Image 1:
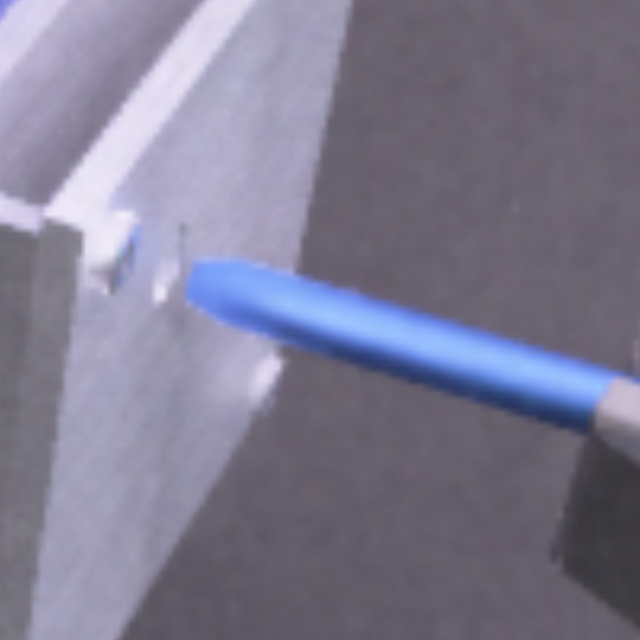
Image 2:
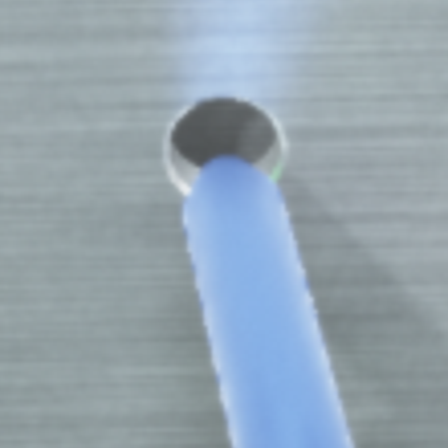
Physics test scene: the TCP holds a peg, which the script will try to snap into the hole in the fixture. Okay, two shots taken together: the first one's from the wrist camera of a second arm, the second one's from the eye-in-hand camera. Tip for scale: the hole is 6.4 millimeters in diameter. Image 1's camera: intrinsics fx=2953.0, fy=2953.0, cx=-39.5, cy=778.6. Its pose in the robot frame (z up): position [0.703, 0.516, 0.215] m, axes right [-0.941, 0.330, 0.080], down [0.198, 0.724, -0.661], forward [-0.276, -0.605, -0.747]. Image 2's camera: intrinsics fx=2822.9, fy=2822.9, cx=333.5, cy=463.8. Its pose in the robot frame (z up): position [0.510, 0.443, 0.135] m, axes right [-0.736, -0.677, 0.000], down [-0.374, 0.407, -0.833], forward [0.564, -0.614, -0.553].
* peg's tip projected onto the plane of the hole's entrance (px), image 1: (169, 271)
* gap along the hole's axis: 2.0 mm
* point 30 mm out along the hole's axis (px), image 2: (238, 440)
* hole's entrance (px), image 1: (170, 263)
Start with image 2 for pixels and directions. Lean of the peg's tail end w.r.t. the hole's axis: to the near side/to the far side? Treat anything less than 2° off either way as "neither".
neither
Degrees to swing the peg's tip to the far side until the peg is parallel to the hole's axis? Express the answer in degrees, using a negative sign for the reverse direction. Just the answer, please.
1.4
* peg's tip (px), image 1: (191, 279)
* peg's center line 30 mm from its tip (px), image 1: (540, 385)
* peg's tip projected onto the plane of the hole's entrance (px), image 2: (225, 165)
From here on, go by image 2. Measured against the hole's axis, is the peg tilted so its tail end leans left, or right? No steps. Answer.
right
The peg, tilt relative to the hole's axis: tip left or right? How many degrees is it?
left, 5.7°
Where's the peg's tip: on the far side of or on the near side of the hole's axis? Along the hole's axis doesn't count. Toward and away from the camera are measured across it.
far side
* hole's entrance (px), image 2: (224, 151)
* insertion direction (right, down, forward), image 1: [-0.90, -0.36, 0.23]
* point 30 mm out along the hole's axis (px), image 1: (512, 384)
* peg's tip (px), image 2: (225, 182)
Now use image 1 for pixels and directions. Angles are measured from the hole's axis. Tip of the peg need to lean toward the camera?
No
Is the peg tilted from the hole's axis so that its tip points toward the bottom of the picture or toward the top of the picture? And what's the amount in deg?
down, 2.6°
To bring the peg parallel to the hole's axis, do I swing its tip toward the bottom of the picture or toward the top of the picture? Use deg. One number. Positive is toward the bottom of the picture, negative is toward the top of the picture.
-2.6
